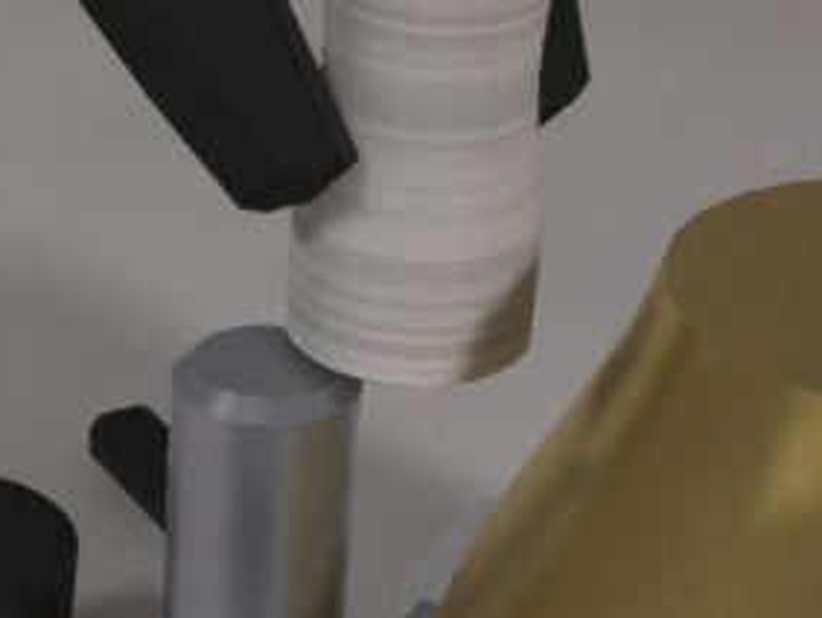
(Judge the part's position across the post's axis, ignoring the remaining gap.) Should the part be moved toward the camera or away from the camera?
toward the camera
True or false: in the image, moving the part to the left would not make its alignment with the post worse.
True
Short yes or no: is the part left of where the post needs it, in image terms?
No
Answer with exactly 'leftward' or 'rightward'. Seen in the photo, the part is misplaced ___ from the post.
rightward
